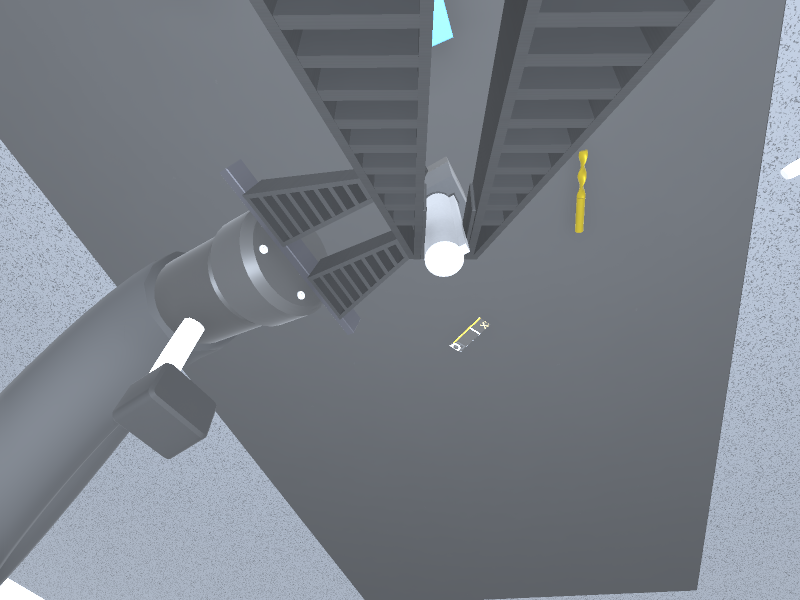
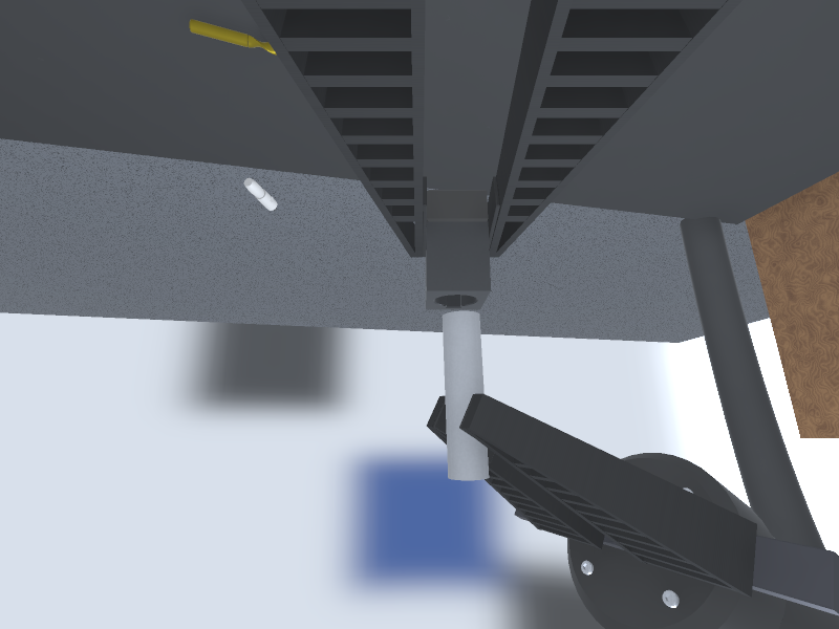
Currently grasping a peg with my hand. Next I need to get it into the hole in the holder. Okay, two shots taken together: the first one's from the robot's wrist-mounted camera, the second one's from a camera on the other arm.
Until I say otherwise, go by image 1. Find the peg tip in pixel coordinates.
(437, 207)

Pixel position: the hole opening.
(437, 208)

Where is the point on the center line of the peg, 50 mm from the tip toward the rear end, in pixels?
(444, 256)

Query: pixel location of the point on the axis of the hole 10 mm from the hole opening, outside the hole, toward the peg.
(438, 216)

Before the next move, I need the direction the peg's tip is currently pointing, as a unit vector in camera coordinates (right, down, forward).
[0.04, -0.52, 0.86]

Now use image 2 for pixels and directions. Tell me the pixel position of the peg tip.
(460, 315)

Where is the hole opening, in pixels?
(455, 301)

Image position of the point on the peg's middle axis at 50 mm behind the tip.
(468, 470)

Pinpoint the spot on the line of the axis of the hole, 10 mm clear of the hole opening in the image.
(456, 329)

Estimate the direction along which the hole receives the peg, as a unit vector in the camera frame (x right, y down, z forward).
[0.00, -0.97, 0.23]

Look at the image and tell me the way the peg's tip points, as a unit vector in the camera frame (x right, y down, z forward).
[-0.02, -0.97, 0.24]

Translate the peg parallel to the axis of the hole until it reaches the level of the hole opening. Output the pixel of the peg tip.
(460, 301)

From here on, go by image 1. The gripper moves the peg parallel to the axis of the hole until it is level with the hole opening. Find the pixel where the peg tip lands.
(437, 204)

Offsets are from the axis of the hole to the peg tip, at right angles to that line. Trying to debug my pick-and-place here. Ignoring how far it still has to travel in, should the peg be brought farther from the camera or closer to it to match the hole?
Farther

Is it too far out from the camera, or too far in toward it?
Too far in toward the camera, 2 mm.

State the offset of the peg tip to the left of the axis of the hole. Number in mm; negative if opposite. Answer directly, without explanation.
0

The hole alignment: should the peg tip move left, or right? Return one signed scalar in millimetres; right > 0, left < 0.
0

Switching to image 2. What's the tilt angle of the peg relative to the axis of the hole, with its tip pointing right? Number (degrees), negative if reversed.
-1.3

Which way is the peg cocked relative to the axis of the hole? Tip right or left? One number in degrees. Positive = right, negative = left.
-1.3
